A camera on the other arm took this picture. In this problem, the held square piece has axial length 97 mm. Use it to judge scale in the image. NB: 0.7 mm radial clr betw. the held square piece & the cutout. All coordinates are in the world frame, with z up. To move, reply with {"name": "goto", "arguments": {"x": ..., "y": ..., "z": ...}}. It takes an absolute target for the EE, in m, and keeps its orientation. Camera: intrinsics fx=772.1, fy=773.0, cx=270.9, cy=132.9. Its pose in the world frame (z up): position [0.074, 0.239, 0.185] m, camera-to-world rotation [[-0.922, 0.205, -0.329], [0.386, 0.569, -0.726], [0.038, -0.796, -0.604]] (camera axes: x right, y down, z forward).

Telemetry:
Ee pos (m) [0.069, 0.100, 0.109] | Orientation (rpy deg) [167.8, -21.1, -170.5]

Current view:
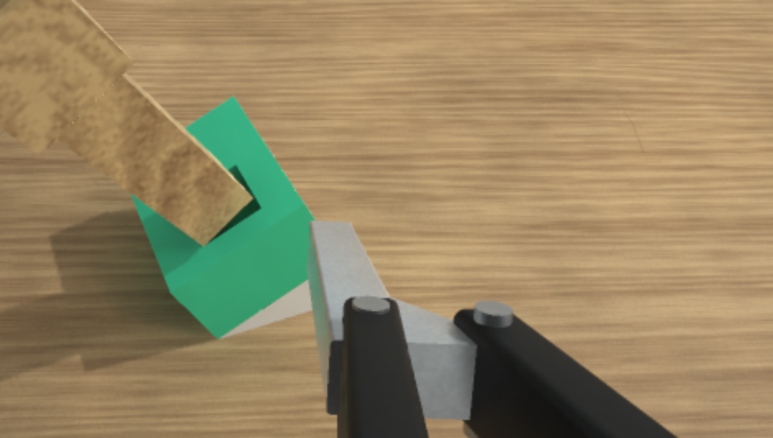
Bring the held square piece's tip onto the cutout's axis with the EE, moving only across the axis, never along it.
{"name": "goto", "arguments": {"x": 0.068, "y": 0.098, "z": 0.109}}
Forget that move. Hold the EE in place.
{"name": "goto", "arguments": {"x": 0.069, "y": 0.100, "z": 0.109}}
